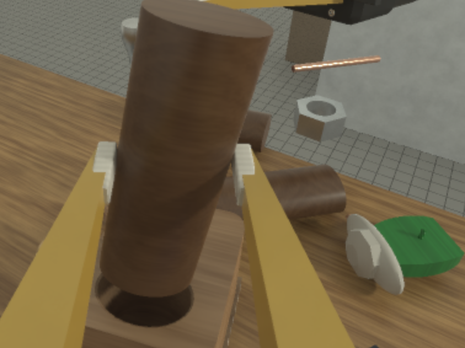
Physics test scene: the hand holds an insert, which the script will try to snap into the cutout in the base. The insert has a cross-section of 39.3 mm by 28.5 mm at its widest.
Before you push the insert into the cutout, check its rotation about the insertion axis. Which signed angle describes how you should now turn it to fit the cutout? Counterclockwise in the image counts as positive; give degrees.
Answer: -16.6°

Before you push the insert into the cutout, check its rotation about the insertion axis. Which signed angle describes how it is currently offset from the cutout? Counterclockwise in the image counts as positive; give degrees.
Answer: +16.6°

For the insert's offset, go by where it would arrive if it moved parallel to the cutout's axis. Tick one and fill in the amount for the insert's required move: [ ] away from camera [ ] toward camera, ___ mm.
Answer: Toward camera, 4.0 mm

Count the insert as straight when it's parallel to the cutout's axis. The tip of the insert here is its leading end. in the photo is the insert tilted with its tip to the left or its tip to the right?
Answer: left

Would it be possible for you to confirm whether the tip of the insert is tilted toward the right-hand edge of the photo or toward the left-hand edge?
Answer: It is tilted toward the left-hand edge.

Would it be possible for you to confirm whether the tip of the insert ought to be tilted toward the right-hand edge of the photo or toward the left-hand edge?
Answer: It ought to be tilted toward the right-hand edge.

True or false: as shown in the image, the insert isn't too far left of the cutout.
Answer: True

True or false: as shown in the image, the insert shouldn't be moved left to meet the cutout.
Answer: False

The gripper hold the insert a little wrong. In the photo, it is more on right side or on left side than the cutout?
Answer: Right side

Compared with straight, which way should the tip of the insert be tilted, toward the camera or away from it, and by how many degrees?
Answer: Away from the camera, 2.5°

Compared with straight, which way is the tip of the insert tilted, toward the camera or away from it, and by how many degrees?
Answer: Toward the camera, 2.5°

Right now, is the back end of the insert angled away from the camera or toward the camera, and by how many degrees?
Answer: Away from the camera, 2.5 degrees
